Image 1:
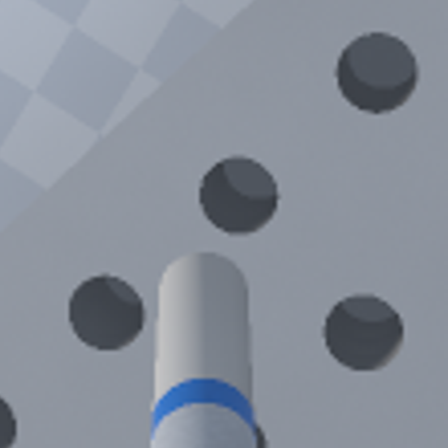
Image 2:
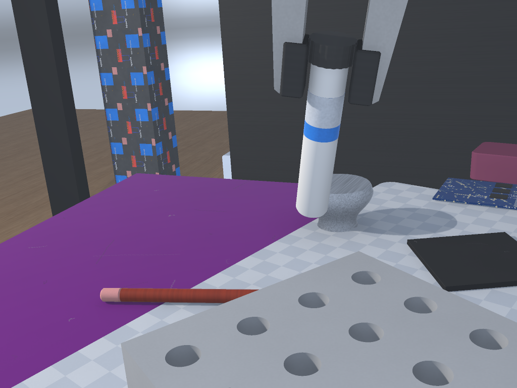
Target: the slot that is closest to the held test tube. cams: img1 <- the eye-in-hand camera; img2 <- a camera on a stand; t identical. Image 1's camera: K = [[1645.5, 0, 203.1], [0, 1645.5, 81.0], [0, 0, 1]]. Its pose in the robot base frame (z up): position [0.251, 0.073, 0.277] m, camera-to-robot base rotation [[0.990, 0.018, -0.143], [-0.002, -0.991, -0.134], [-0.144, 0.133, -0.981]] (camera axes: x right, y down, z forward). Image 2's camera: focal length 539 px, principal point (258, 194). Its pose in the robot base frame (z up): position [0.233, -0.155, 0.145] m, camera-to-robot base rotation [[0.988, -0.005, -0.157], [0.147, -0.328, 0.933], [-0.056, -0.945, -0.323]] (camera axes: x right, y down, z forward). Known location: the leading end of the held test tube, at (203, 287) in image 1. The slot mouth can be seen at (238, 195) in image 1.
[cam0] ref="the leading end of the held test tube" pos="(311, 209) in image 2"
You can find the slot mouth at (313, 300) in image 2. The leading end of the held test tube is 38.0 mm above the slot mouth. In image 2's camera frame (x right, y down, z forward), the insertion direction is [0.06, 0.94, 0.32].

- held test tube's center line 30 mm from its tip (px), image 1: (203, 424)
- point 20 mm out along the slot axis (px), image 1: (220, 225)
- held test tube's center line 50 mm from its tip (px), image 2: (328, 72)
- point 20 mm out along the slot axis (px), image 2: (312, 251)
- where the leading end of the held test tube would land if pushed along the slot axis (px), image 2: (313, 305)
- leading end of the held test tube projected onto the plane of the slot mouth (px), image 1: (240, 221)
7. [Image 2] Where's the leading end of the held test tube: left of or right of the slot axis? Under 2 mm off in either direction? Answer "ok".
ok
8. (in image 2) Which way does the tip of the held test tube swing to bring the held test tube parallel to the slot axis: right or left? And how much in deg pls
right, 7 degrees
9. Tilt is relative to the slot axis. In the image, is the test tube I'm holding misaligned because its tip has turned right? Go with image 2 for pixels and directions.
No
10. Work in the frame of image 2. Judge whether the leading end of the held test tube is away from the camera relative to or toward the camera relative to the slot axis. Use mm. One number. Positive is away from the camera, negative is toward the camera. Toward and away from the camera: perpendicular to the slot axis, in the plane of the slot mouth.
-3.8
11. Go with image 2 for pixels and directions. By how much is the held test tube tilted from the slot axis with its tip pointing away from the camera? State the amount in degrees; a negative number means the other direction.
15
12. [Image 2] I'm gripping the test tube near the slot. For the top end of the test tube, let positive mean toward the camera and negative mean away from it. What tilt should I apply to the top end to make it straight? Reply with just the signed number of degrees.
-15
